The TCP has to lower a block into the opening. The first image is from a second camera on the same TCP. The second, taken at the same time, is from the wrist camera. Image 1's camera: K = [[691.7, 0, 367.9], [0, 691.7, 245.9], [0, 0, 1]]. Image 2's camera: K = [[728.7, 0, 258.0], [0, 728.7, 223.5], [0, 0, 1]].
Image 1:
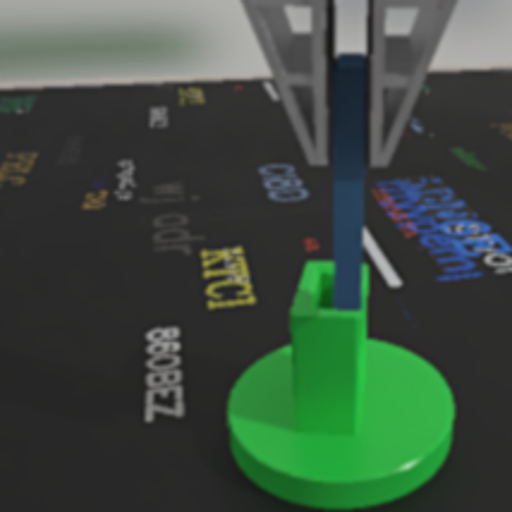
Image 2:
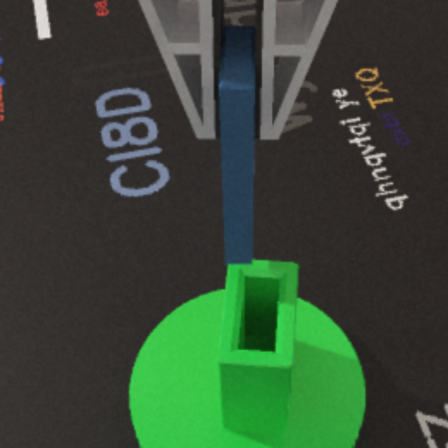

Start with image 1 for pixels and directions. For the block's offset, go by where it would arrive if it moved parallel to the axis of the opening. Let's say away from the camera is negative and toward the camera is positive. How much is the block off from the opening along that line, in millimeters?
+14 mm
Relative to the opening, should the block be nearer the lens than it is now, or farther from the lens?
Farther
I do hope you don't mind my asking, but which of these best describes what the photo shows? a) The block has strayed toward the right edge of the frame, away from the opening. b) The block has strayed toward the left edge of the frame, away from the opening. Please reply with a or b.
a
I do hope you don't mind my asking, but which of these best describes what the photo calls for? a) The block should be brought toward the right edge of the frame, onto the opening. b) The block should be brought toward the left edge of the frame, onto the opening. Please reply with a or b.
b
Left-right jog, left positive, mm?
4 mm
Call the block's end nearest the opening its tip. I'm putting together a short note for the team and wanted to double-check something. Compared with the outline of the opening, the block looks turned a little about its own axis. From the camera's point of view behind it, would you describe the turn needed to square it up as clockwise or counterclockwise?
Clockwise
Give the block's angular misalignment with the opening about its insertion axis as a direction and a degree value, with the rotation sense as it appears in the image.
anticlockwise 4 deg
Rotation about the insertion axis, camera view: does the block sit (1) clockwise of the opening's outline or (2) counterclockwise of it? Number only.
2
